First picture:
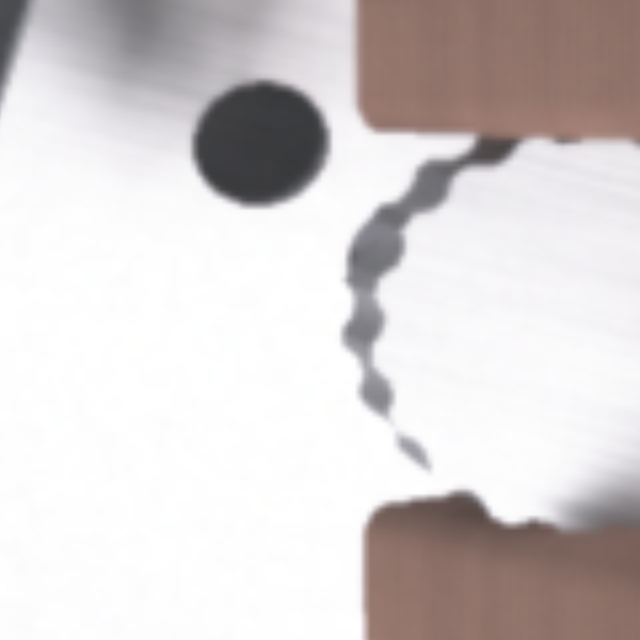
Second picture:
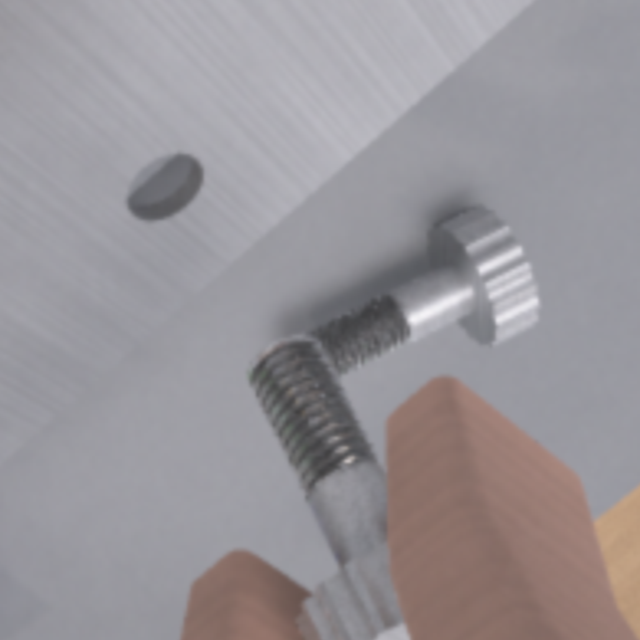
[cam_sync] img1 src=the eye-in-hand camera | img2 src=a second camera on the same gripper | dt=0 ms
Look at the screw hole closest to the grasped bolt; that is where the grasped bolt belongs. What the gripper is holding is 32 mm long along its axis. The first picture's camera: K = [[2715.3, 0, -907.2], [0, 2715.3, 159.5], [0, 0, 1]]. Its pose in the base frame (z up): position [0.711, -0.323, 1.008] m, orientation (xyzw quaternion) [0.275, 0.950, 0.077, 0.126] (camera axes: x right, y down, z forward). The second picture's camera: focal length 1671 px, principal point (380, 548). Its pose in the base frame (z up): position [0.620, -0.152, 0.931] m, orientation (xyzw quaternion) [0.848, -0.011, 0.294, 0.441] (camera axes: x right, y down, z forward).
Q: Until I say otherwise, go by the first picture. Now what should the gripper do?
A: Tilt the grasped bolt's tail end 9° down in the image, pivoting on its tip. Move the grasped bolt 3 mm left and 1 mm up in the image. Then push it straight in.
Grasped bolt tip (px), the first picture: (414, 264)
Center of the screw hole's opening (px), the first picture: (260, 144)
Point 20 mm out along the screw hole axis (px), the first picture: (331, 213)
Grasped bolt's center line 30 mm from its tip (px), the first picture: (577, 329)
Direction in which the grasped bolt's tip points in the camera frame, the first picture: [0.21, -0.07, 0.97]
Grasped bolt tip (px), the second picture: (283, 359)
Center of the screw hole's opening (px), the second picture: (165, 187)
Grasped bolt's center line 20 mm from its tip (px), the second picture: (369, 533)
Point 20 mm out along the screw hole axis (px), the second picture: (256, 318)
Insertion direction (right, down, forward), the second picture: [-0.51, -0.74, 0.44]
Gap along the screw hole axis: 28 mm
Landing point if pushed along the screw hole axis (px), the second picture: (152, 172)
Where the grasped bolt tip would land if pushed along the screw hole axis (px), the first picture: (304, 161)
